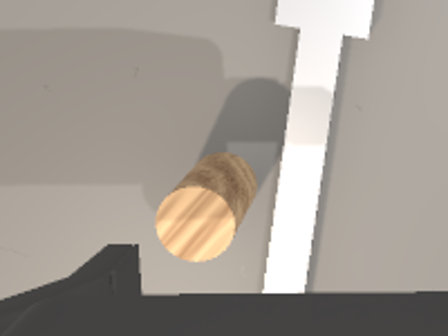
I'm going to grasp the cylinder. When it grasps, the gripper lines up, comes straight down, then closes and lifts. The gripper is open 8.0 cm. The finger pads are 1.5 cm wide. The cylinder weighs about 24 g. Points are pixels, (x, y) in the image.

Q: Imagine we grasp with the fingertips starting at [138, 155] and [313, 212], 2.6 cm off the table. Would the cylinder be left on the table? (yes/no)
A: no
